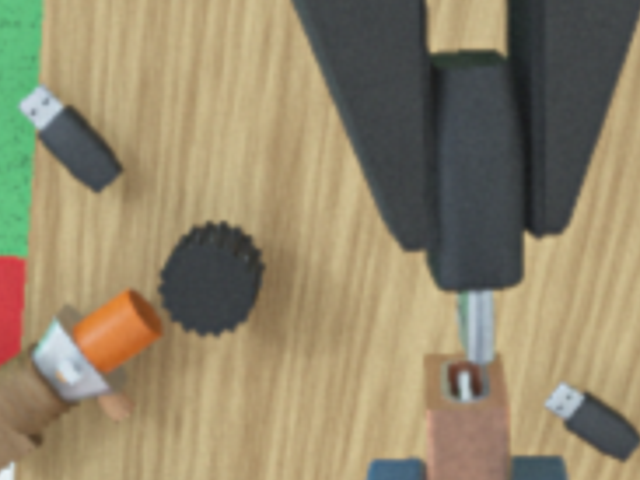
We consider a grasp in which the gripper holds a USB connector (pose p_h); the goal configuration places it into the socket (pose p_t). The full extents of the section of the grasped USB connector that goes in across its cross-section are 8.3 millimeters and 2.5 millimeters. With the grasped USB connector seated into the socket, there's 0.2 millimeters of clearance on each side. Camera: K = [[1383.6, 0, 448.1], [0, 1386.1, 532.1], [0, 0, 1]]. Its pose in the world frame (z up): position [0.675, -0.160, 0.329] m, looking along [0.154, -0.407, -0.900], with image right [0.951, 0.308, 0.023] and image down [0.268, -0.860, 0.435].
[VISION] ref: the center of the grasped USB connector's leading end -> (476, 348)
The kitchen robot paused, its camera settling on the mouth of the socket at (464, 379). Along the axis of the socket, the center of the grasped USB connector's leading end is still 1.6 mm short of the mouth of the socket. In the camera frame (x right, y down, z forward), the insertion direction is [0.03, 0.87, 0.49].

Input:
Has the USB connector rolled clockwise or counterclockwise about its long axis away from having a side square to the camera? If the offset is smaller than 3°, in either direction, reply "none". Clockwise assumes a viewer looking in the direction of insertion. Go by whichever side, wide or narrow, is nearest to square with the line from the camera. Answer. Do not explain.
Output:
Counterclockwise

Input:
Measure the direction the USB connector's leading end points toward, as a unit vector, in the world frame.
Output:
[0.34, -0.94, -0.06]

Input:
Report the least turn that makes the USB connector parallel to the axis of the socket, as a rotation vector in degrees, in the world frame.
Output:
[0, 0, -1]

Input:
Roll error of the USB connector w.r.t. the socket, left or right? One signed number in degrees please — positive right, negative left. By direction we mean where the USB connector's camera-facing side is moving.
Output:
6.6

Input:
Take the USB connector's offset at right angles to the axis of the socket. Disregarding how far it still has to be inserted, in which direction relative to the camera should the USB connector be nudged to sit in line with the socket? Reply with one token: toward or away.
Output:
toward

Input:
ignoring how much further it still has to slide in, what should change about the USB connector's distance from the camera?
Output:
make it closer

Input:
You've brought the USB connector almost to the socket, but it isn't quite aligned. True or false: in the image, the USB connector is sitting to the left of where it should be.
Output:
False

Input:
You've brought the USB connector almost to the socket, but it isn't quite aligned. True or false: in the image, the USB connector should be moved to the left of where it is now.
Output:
True

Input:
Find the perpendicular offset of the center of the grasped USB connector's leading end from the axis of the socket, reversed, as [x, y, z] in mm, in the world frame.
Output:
[-1.0, -0.6, 3.5]

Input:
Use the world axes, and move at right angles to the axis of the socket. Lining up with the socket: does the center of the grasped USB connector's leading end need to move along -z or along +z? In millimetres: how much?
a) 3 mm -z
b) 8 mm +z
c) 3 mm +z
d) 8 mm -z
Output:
c

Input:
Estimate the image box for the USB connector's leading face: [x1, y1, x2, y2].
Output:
[457, 332, 495, 365]

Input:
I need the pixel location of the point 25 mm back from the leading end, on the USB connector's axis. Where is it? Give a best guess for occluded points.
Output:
(467, 62)

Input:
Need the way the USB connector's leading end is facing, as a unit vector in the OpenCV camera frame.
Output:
[0.04, 0.87, 0.49]

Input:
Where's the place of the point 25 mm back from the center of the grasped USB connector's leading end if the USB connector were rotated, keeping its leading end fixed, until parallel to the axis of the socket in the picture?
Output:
(471, 62)

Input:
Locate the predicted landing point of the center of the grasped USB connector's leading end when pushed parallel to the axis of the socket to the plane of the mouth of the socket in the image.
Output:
(476, 364)
